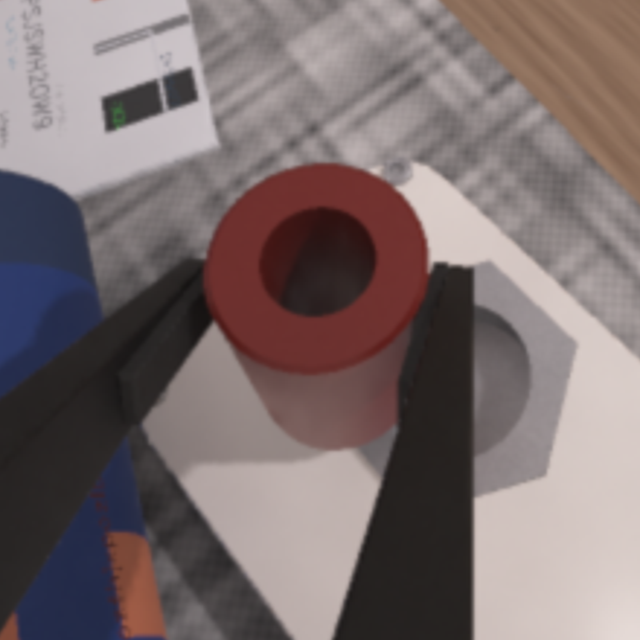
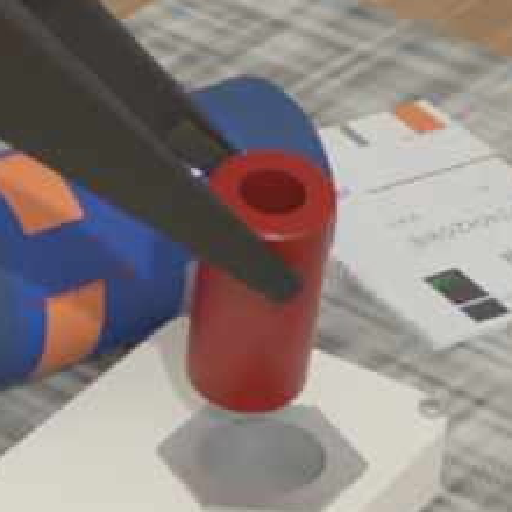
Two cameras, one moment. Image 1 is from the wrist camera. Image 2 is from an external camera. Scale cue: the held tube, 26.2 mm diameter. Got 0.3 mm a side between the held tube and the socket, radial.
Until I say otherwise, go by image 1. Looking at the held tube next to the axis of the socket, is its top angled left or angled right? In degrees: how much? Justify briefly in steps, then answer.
Tip at [340, 366]
50 mm back along its center line: [319, 264]
If it were straight, that would be at [231, 260]
The difference has a component of 85.8 px right
At about 8.17 px/mm, that's 85.8 / 8.17 = 10.5 mm
Its top leans asin(10.5 / 50) = 12° that way, so its tip points left
Final answer: 12° right
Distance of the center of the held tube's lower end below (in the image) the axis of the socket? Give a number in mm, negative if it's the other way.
0.1
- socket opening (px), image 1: [454, 378]
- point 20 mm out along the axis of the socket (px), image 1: [433, 347]
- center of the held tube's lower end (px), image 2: [246, 368]
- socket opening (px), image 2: [262, 454]
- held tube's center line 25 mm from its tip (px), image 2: [258, 284]
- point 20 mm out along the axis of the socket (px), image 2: [268, 376]
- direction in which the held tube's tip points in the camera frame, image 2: [-0.03, 0.71, 0.70]
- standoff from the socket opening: 10.3 mm
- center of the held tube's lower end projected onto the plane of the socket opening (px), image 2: [242, 407]
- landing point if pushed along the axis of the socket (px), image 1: [356, 381]
